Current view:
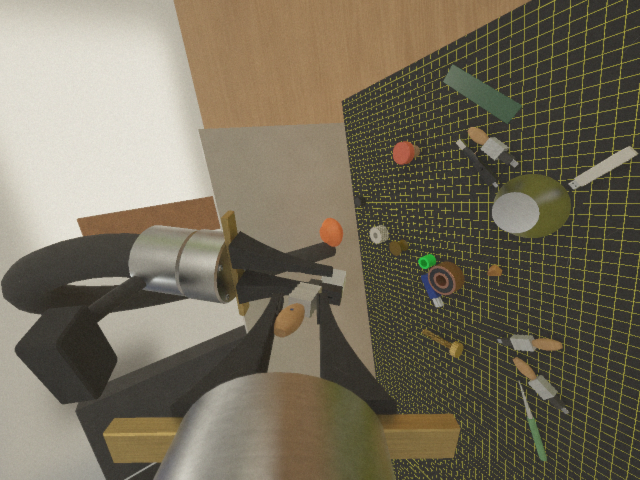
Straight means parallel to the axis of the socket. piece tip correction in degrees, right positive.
-6.9
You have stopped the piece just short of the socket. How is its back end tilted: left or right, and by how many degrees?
Left, 6.9°
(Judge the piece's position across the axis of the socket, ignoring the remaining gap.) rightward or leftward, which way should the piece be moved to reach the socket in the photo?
rightward
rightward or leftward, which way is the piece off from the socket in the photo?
leftward
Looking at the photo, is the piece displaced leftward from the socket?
Yes
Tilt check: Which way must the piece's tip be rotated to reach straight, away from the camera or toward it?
The tip must be rotated 16.5° toward the camera.
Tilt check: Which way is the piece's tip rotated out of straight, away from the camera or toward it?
The tip is rotated 16.5° away from the camera.
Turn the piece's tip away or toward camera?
toward
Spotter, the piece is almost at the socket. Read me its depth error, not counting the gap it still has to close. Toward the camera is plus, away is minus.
+21.1 mm
